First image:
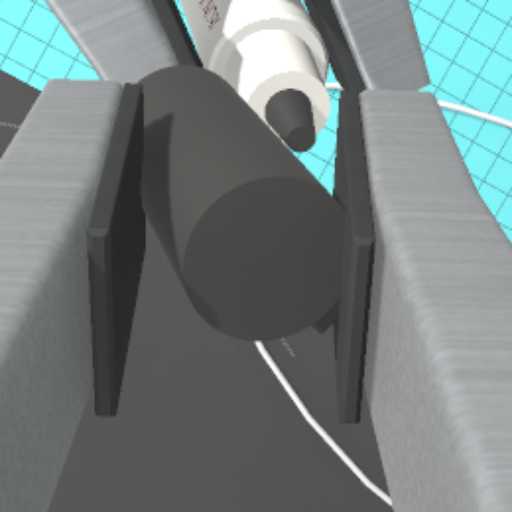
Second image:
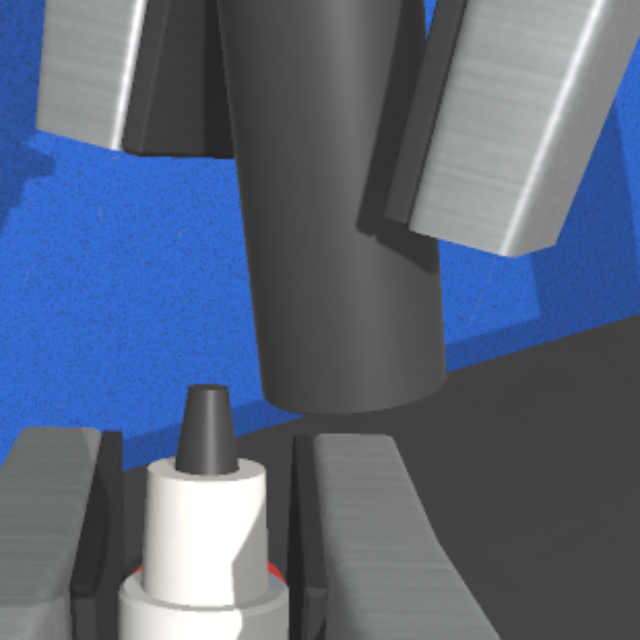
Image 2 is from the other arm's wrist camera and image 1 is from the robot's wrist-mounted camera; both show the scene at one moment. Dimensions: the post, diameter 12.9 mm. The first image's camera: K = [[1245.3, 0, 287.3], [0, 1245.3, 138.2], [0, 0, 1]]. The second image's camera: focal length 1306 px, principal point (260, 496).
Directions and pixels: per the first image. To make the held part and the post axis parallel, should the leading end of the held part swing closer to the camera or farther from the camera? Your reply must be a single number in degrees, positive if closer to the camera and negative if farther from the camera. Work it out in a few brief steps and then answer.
If it were straight, the held part would be seen about 29° from end-on
It's seen about 21° from end-on
Its rear end leans 29 - 21 = 8° closer to the camera, so its leading end points farther from the camera
Answer: 8
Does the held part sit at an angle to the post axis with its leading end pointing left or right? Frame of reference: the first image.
left
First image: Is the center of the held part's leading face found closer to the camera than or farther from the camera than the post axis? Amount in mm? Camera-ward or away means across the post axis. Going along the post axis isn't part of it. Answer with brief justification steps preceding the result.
The first image: leading end at (179, 130), post at (301, 139)
The second image: leading end at (354, 386), post at (208, 387)
Let g be the gap along the axis, d the offset away from the first image's camera, and s the offset to the right in the first image
s ≈ -13.9 mm
In the first image it looks -7.2 mm out along the axis: 0.53 g + 0.85 d + 0.07 s = -7.2
In the second image it looks 0.3 mm out along the axis: 0.99 g + 0.17 d + 0.01 s = 0.3
Solving: g = 1.9 mm, d = -8.5 mm
Answer: closer, 8.5 mm
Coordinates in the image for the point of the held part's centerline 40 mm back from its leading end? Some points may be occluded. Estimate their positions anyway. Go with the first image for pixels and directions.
(269, 258)
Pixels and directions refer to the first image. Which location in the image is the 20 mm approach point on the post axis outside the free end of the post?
(339, 223)
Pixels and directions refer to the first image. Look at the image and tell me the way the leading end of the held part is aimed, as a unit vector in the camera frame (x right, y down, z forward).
[-0.29, -0.31, 0.91]
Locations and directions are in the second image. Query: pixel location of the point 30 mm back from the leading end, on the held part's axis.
(323, 37)
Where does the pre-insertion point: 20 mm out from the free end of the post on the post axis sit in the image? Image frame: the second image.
(212, 176)
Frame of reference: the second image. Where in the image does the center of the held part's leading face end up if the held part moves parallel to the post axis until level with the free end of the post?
(353, 407)
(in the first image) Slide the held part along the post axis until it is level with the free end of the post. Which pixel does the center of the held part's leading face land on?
(177, 122)
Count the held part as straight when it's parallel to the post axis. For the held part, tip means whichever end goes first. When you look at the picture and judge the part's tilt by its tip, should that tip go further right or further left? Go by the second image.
The tip should go further left.
